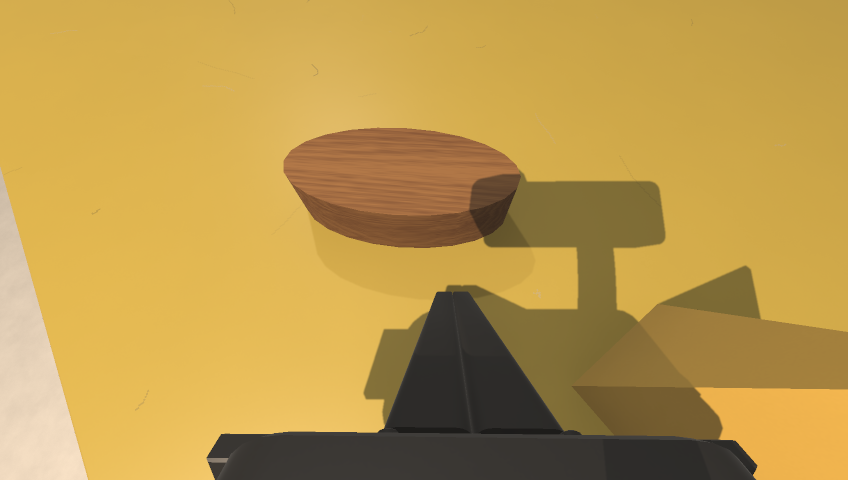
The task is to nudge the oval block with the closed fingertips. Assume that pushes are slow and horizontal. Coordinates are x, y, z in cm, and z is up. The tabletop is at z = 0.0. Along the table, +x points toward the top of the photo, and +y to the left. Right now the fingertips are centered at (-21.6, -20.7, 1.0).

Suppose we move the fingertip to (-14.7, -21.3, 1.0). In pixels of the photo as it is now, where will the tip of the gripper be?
(457, 163)

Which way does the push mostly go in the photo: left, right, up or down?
up

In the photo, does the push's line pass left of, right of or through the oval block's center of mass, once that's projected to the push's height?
Right of it

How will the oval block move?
It slides, and turns counterclockwise by about 40° (seen from above).
